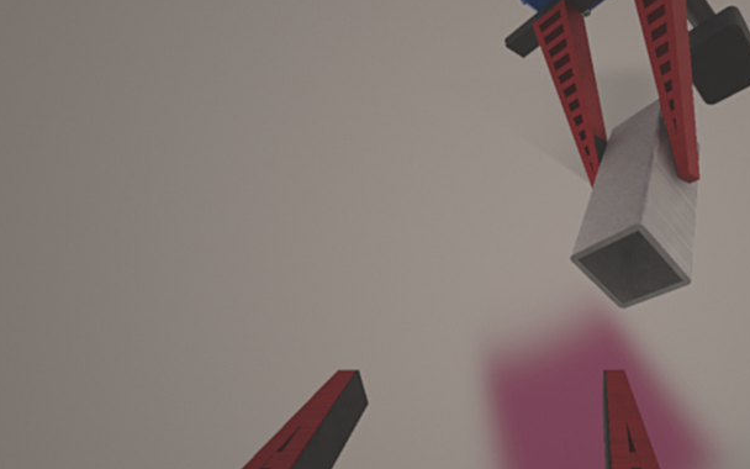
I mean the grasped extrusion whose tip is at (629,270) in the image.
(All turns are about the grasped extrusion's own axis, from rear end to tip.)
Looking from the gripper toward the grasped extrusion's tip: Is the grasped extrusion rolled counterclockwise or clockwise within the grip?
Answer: clockwise
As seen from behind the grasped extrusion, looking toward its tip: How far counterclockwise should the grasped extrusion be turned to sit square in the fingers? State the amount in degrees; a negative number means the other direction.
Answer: 4
